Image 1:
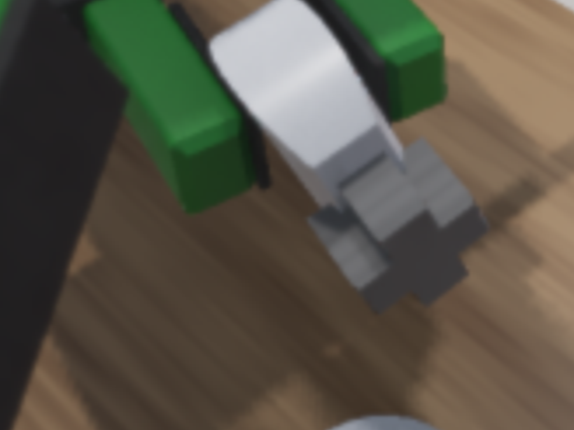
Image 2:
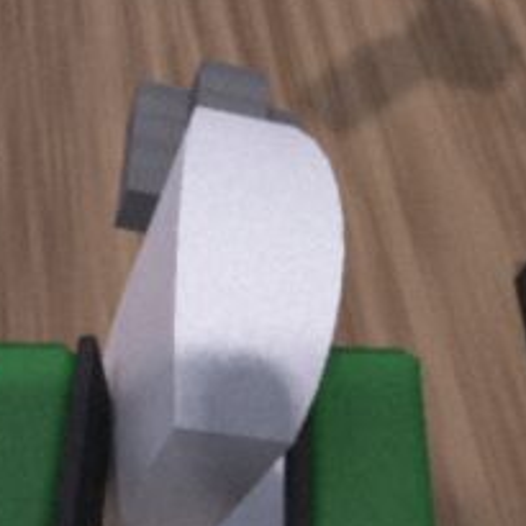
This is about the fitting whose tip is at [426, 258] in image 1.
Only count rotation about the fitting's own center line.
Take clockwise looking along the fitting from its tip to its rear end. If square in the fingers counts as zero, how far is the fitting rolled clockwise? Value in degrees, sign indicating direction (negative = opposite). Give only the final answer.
-16.7

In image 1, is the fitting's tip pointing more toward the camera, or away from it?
Toward
